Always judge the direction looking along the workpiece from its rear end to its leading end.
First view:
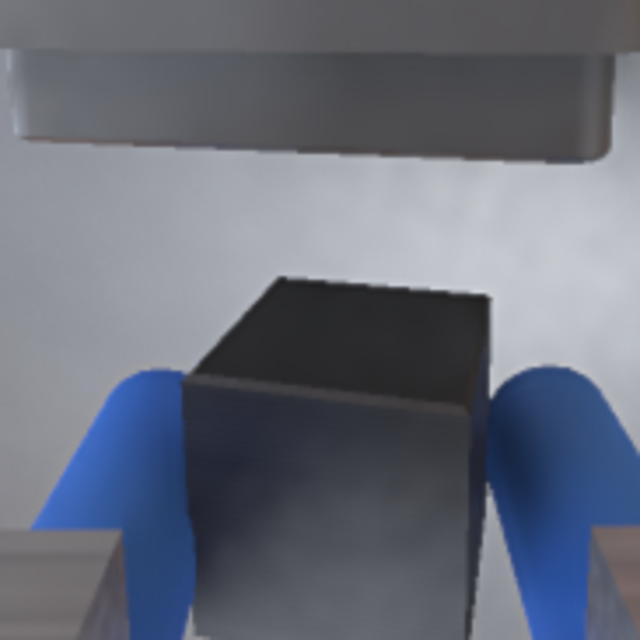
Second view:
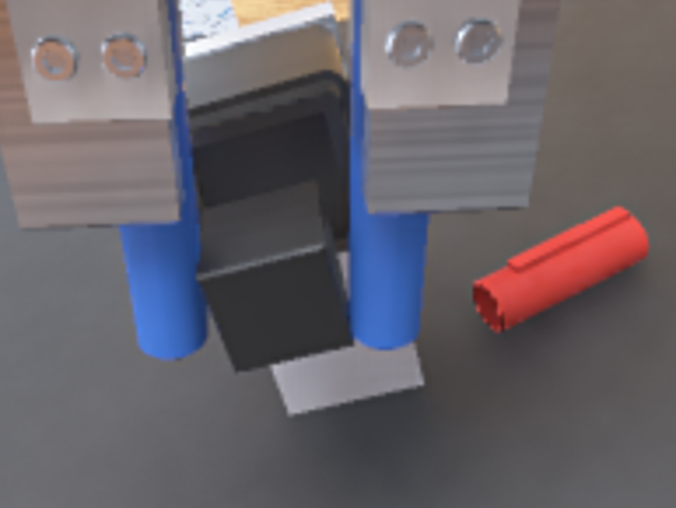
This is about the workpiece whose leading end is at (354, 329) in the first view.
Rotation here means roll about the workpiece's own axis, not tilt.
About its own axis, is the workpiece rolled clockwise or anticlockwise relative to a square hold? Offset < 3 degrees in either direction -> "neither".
Anticlockwise
